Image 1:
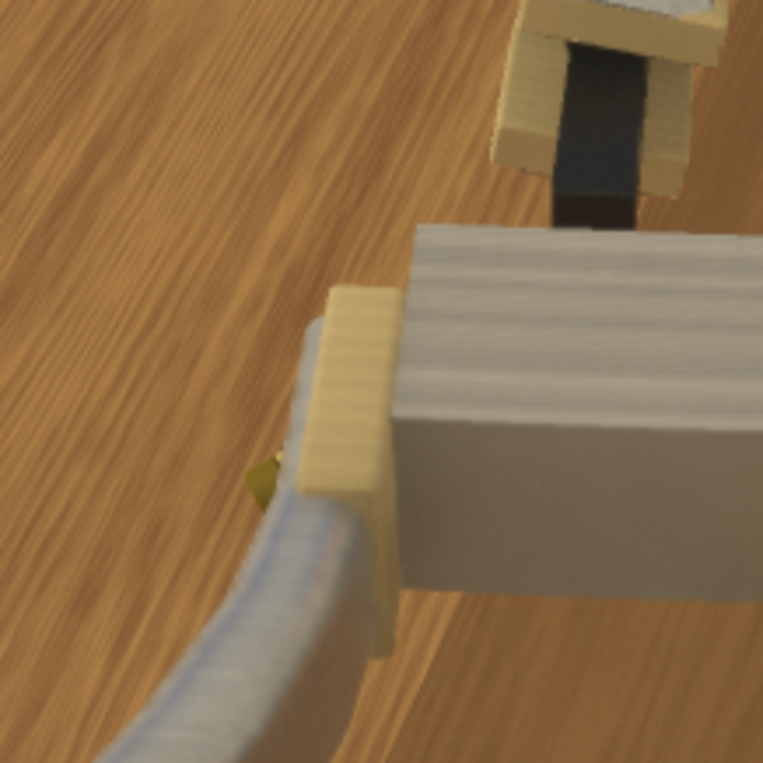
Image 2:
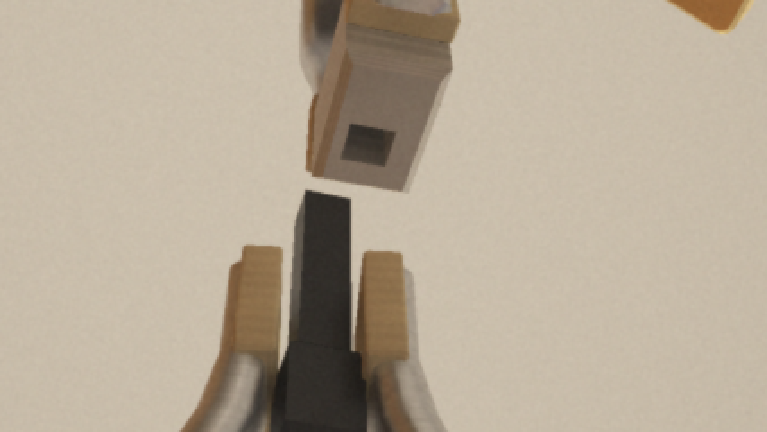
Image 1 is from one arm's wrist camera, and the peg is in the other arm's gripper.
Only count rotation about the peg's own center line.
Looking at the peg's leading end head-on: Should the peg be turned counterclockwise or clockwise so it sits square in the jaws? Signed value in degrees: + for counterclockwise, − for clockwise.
-12
